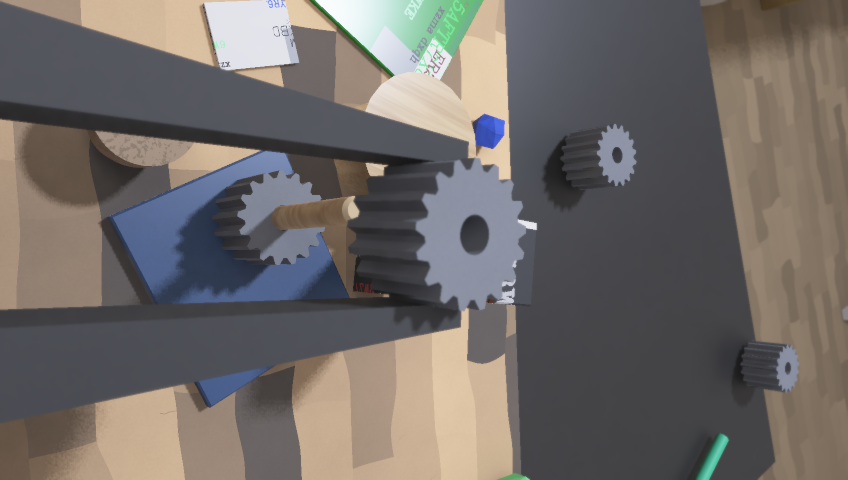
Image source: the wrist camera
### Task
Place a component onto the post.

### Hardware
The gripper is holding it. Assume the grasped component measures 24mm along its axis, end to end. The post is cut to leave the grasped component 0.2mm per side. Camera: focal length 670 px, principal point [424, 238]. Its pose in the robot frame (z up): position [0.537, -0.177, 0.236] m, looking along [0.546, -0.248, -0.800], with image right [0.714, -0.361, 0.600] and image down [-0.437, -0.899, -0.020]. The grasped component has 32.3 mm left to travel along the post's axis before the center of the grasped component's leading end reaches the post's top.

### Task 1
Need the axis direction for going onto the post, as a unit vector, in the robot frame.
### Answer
[0.00, 0.00, -1.00]
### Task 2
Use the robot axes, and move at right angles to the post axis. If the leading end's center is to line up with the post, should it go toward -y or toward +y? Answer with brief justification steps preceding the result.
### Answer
Move toward the bottom of the picture ≈ -6.4 mm, along [-0.36, -0.93, 0.00]
Move further from the camera ≈ 7.3 mm, along [0.93, -0.36, 0.00]
y: -6.4 × -0.93 + 7.3 × -0.36 = 3.3 mm
So: +y
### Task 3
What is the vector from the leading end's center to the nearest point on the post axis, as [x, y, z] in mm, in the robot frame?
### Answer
[9.1, 3.3, 0.0]
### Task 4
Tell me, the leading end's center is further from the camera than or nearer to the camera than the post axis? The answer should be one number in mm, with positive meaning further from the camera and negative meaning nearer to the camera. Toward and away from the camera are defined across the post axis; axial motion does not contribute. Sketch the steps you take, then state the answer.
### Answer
Leading end at [403, 231], post at [356, 210]
Gap along the axis ≈ 32.3 mm
Pushed straight on, it lands at [335, 235]
Its miss has a component of 23.1 px nearer to the camera
Scale that way ≈ 3.16 px/mm
Offset = 23.1 / 3.16 = 7.3 mm
So: -7.3
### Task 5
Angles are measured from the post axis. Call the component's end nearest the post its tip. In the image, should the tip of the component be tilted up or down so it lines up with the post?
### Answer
down
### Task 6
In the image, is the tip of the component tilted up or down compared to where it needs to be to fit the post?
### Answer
up
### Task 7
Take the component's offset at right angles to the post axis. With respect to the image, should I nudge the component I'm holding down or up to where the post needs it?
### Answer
up
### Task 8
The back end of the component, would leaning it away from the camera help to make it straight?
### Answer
No
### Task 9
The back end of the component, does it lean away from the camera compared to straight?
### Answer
Yes
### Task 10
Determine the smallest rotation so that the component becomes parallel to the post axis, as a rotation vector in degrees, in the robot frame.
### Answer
[-4, -2, 0]
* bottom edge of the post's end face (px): [357, 220]
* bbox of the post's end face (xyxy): [347, 199, 365, 220]
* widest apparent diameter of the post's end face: 21 px
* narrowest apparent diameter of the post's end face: 18 px
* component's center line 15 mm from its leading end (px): [446, 233]
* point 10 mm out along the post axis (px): [376, 208]
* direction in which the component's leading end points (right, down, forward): [-0.64, -0.03, 0.76]
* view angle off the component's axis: 38°
